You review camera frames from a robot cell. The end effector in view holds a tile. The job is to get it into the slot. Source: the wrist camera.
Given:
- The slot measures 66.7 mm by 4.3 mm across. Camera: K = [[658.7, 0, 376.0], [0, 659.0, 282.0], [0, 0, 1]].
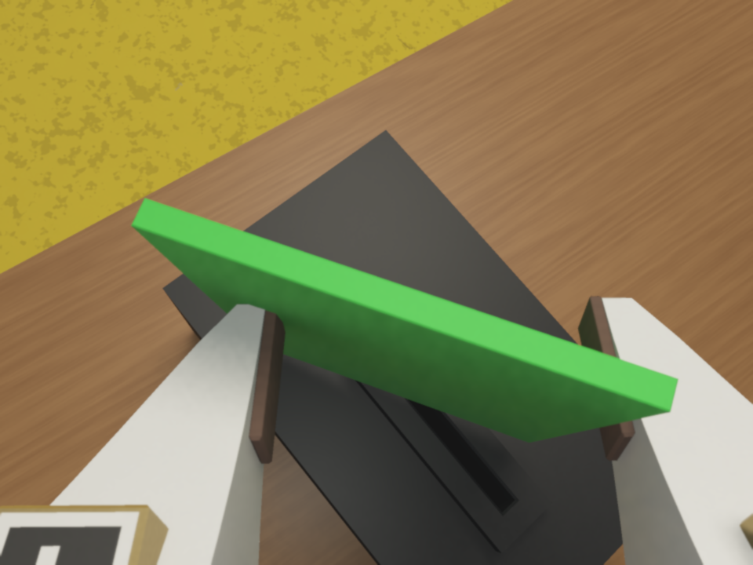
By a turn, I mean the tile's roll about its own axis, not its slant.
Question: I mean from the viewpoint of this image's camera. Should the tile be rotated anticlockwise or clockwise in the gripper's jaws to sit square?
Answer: Anticlockwise
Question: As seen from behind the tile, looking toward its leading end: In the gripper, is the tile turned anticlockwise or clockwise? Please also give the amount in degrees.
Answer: 20 degrees clockwise
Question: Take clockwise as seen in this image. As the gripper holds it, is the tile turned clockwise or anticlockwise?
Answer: Clockwise
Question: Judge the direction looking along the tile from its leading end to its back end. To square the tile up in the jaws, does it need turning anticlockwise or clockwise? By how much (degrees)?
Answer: 20 degrees clockwise
